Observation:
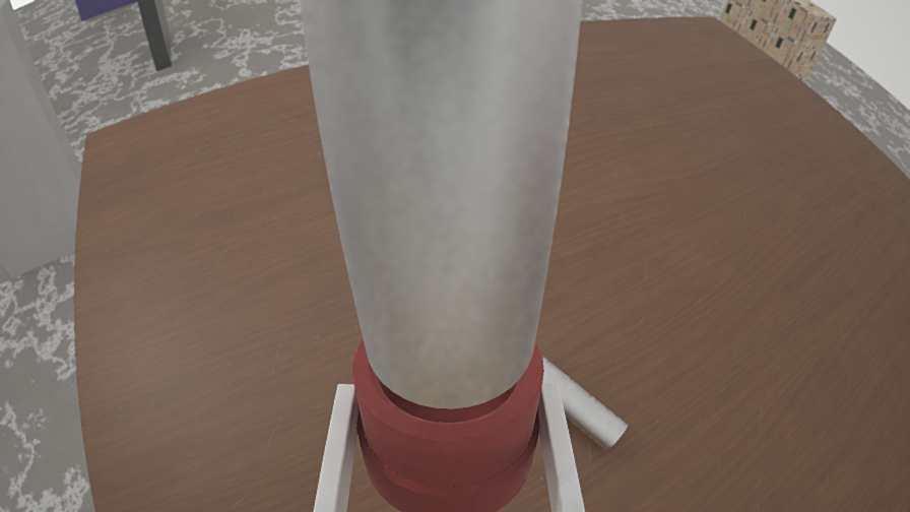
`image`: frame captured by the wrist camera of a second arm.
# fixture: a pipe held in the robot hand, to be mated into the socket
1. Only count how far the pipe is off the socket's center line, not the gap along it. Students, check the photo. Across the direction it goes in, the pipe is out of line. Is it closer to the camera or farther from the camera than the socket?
Closer
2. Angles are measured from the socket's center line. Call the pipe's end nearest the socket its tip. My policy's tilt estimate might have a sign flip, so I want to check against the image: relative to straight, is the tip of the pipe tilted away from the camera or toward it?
The tip is tilted away from the camera.
